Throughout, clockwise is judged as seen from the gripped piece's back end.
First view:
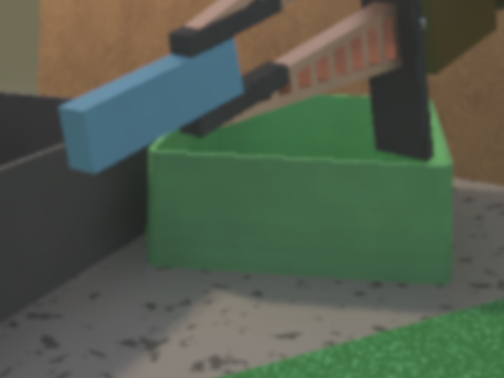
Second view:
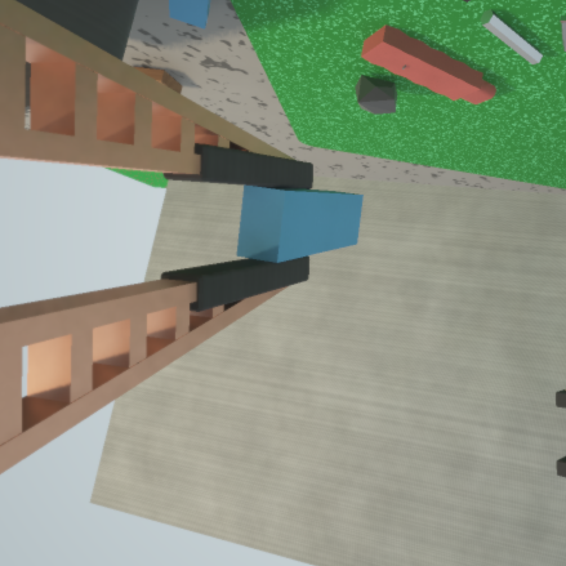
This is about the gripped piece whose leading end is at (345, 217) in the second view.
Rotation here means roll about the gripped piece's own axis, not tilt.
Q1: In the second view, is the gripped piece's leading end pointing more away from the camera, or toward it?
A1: away
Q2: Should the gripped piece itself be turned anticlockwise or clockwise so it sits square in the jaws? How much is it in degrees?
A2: 5° anticlockwise
